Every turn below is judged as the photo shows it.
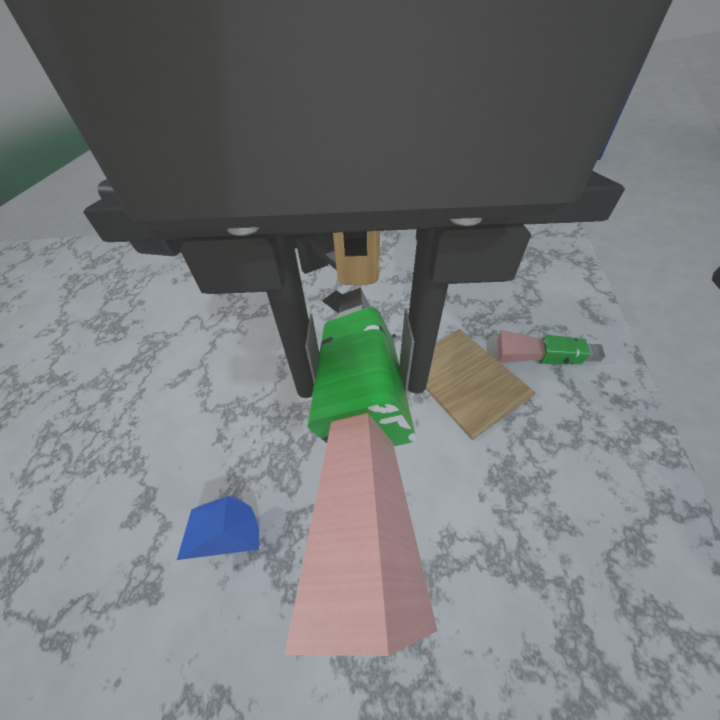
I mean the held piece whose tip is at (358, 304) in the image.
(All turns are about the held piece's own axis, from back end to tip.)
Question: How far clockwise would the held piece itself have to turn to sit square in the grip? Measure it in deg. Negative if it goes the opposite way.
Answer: +21.4
